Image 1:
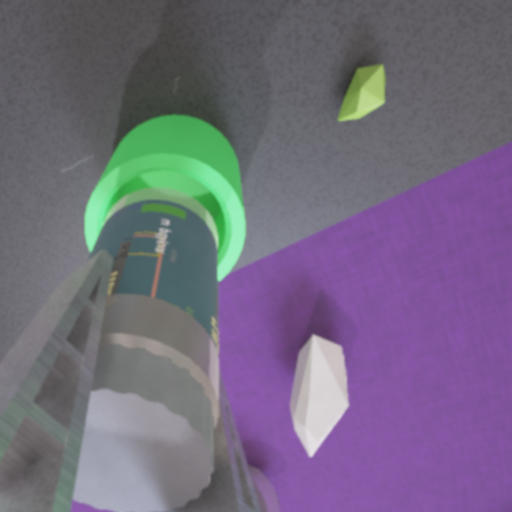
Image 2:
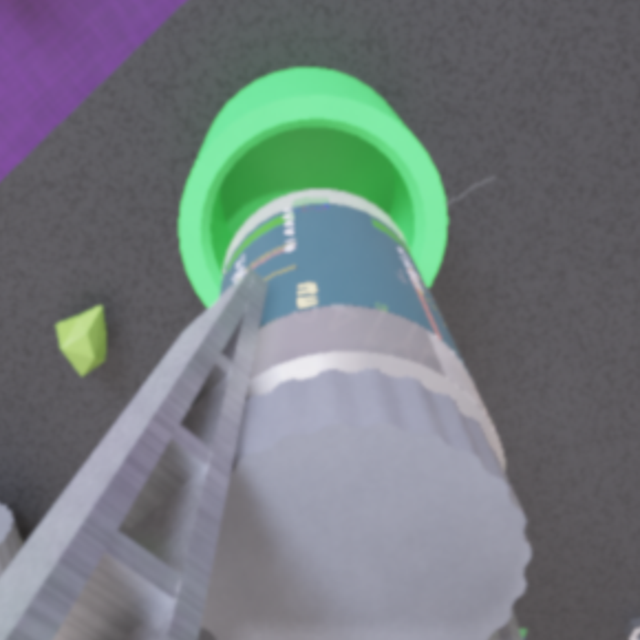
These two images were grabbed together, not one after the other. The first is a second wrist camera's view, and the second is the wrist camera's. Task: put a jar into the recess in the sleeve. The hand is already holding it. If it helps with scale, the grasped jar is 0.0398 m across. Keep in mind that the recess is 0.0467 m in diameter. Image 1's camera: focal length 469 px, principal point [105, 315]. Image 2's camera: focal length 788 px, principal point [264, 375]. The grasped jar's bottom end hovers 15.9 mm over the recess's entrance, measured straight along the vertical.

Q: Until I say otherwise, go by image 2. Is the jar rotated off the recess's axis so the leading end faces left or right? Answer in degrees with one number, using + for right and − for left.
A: 0

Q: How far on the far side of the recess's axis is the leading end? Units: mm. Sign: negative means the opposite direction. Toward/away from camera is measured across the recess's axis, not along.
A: 5

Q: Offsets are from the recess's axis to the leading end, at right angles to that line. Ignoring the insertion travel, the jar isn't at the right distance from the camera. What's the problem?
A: It's too far from the camera.

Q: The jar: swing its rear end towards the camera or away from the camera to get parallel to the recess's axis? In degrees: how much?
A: 0°
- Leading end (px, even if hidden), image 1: [158, 240]
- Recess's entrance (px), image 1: [162, 233]
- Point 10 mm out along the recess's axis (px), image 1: [159, 246]
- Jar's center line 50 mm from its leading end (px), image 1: [140, 330]
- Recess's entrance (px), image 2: [312, 234]
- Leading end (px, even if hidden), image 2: [317, 281]
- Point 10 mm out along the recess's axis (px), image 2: [314, 248]
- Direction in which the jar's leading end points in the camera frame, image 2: [0.01, -0.46, 0.89]
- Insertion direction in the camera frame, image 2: [0.01, -0.46, 0.89]
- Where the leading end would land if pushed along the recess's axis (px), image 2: [314, 257]
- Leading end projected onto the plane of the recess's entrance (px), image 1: [162, 220]
